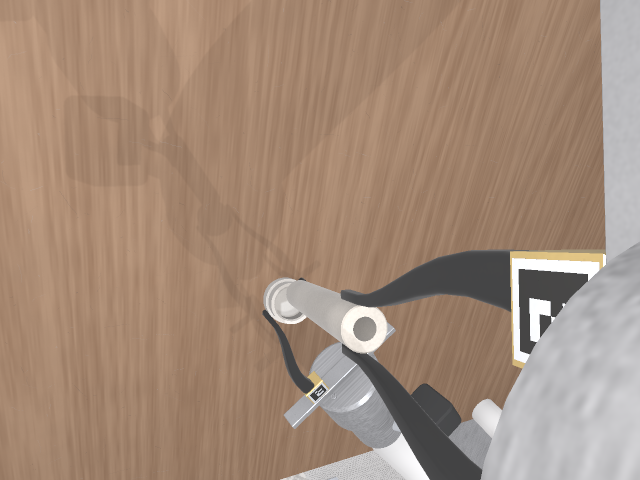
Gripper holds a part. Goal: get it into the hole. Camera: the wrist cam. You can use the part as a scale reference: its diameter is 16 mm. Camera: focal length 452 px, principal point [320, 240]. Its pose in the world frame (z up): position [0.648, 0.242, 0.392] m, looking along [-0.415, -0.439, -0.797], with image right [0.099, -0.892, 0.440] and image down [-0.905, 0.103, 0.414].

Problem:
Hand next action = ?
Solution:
Tilt the part's rear end 2° right, pivoting on its tip. Move the part 1.7 mm left and 7.3 mm down in the image. Then push it straight in.

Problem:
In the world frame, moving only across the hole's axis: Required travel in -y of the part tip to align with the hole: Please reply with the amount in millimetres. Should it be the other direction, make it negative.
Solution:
-2.4

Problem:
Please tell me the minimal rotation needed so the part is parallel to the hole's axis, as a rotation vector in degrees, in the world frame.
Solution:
[2, -1, -1]

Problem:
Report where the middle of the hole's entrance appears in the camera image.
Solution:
[291, 303]

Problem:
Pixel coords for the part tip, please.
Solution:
[300, 294]

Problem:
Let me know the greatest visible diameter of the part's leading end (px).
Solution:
28 px

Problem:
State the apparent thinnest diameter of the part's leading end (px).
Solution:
27 px

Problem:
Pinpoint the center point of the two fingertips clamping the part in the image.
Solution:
[345, 320]

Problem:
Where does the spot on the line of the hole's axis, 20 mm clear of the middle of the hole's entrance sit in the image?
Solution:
[299, 308]

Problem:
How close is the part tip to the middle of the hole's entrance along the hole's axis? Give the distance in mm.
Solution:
Can't tell exactly when looking along the axis: about 0 to 20 mm. A side view would help.

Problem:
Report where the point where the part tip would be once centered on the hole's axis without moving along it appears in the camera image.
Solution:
[297, 306]

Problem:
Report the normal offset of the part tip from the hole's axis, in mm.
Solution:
7.5 mm
